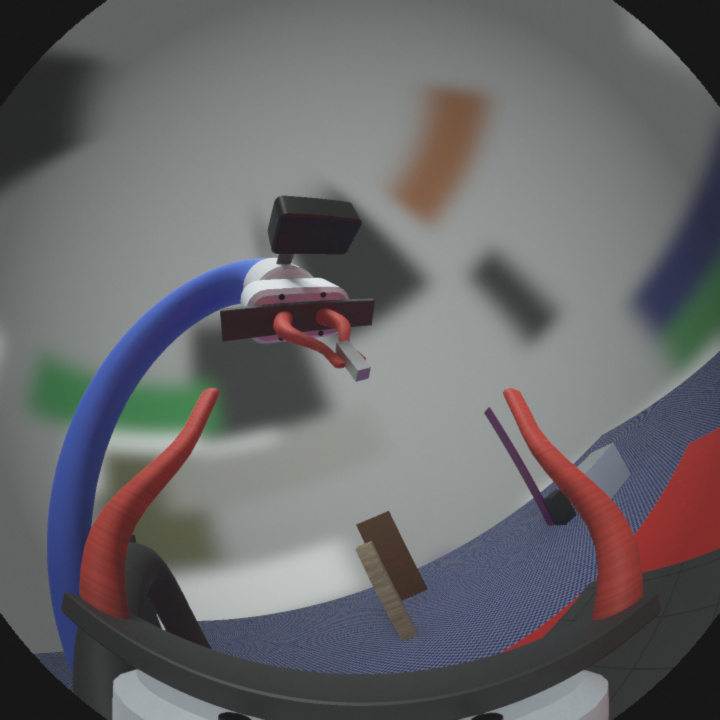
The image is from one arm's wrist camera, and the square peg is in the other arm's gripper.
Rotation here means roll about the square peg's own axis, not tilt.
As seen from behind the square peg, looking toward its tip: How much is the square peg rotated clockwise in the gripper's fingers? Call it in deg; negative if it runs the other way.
4
